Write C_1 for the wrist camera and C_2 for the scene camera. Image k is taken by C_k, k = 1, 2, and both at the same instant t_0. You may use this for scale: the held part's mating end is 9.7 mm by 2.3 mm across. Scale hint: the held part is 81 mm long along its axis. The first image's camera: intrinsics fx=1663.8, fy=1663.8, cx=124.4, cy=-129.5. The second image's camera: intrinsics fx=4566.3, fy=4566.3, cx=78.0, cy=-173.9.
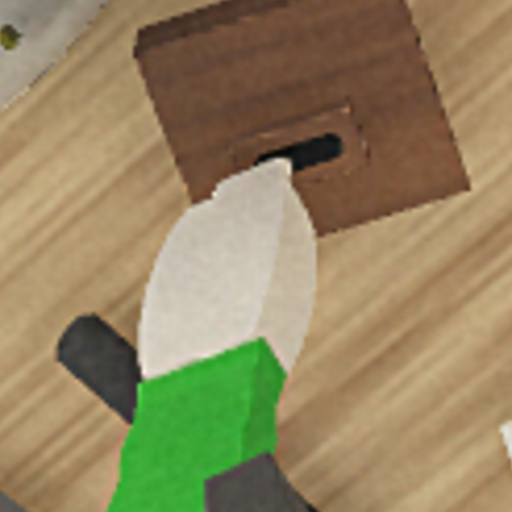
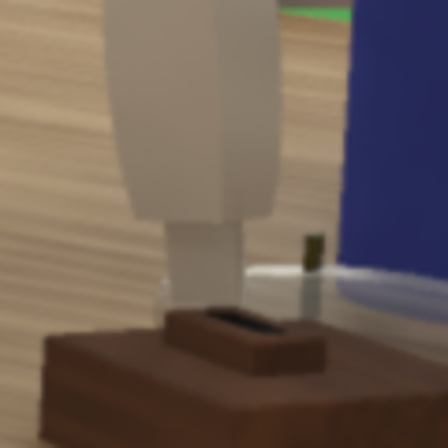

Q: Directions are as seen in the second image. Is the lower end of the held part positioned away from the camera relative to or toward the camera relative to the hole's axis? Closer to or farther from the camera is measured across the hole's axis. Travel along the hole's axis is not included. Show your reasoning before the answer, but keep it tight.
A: The second image: tip at (208,301), hole at (245,322)
The first image: tip at (254,176), hole at (299,156)
Let g be the gap along the axis, d the offset away from the second image's camera, and s the offset to the right in the second image
s ≈ -3.4 mm
In the second image it looks 1.7 mm out along the axis: 0.98 g + 0.19 d = 1.7
In the first image it looks -5.4 mm across the axis (right is positive): -0.95 d + 0.31 s = -5.4
Solving: g = 0.8 mm, d = 4.6 mm
=> away
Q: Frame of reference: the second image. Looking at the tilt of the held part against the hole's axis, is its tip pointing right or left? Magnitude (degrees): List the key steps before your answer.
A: Tip at (208,301)
20 mm back along its center line: (194,80)
If it were straight, that would be at (221,82)
The difference has a component of 27.8 px left
At about 11.08 px/mm, that's 27.8 / 11.08 = 2.5 mm
Its rear end leans asin(2.5 / 20) = 7° that way, so its tip points right
=> 7 degrees right
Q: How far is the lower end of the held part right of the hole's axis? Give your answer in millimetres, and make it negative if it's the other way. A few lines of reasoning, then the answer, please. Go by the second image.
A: Tip at (208,301), hole at (245,322)
Gap along the axis ≈ 0.8 mm
Pushed straight in, it lands at (208,310)
Its miss has a component of 37.7 px left
Scale that way ≈ 11.13 px/mm
Offset = 37.7 / 11.13 = 3.4 mm
=> -3.4
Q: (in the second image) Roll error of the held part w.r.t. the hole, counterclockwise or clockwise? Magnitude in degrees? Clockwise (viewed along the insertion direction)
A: 9 degrees counterclockwise
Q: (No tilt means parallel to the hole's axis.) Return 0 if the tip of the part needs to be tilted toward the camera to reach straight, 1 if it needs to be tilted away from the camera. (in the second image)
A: 1
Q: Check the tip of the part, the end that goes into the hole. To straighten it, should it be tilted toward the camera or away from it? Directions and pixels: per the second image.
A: Away from it
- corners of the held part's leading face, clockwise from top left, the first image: (215,183), (283,155), (292,170), (224,198)
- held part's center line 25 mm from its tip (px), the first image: (228,299)
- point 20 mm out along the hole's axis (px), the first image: (305,233)
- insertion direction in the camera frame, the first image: [0.07, -0.23, 0.97]
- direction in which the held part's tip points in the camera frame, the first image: [0.18, -0.33, 0.93]
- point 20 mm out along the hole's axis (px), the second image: (258,101)
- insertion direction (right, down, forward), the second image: [-0.06, 0.99, 0.08]
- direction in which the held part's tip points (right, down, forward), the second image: [0.07, 1.00, -0.01]
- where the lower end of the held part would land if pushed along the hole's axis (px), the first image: (253,173)
